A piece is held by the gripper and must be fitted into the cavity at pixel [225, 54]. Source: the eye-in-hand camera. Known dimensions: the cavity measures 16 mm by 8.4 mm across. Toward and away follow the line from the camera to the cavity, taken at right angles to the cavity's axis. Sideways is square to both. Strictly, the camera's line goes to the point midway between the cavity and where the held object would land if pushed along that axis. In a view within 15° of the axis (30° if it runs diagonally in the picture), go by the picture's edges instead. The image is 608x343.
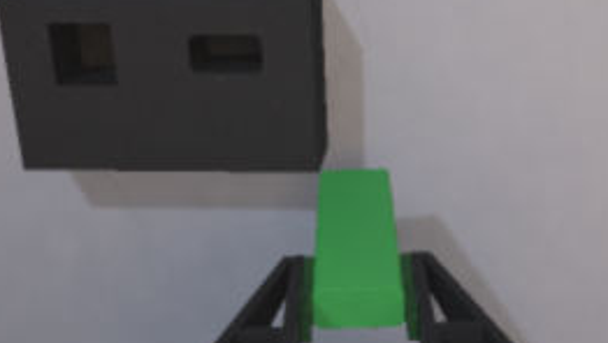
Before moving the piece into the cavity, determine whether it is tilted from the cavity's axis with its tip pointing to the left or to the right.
left

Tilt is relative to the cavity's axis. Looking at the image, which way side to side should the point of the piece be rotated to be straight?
Right
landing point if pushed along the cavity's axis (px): [356, 179]
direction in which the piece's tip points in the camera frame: [-0.02, -0.36, 0.93]
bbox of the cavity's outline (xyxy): [186, 34, 263, 73]

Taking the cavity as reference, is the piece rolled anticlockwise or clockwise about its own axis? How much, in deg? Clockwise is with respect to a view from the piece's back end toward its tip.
0 degrees
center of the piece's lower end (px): [354, 185]
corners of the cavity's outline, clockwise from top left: [186, 35], [260, 34], [263, 73], [190, 73]
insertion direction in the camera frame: [0.09, -0.36, 0.93]
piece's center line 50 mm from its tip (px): [358, 299]

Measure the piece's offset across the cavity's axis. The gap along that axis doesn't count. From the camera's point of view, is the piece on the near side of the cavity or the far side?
The far side.

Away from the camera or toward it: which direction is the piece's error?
Away from the camera.
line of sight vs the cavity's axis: 20 degrees
